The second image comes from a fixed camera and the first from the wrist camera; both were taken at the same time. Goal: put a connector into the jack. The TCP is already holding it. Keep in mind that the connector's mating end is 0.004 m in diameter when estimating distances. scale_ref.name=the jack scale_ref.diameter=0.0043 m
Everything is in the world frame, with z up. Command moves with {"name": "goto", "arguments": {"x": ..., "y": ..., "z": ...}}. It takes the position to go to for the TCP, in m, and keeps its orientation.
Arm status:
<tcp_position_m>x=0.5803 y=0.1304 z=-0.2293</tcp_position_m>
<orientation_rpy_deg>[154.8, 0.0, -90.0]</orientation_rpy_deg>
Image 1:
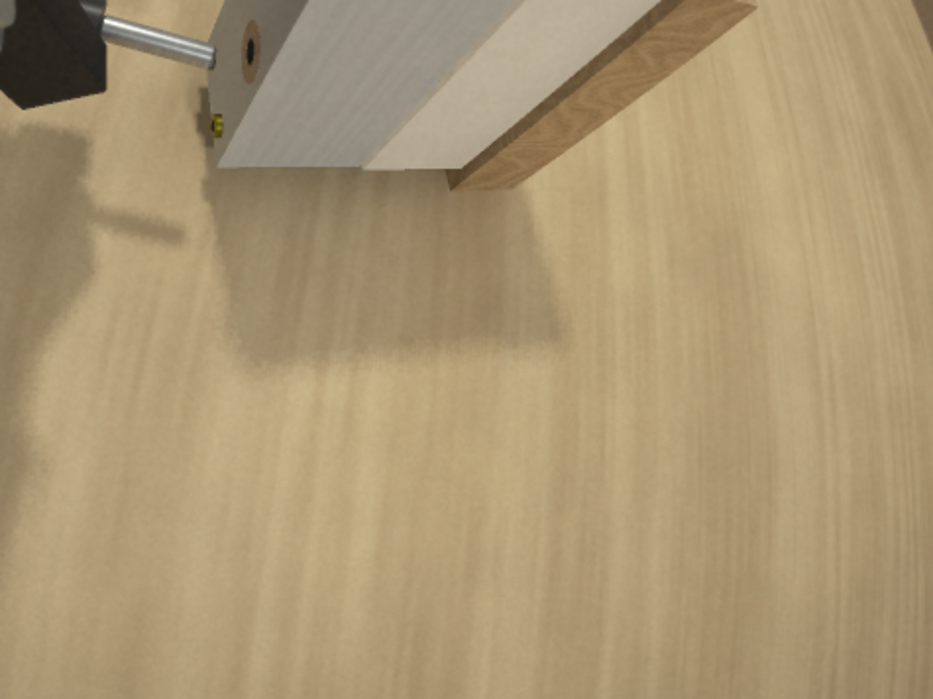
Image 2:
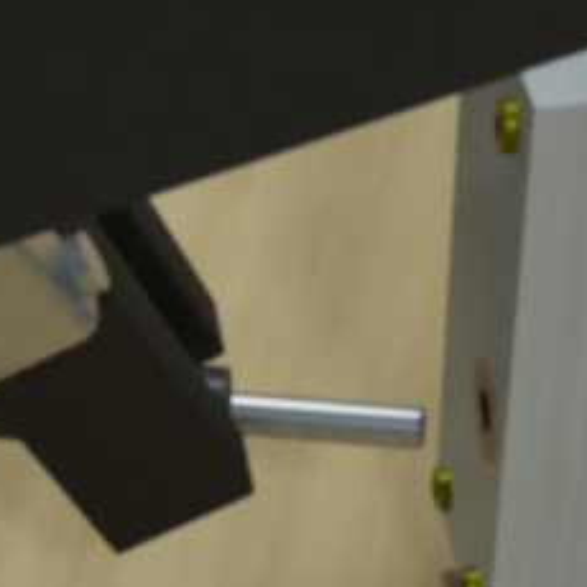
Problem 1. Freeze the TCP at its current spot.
{"name": "goto", "arguments": {"x": 0.5803, "y": 0.1304, "z": -0.2293}}
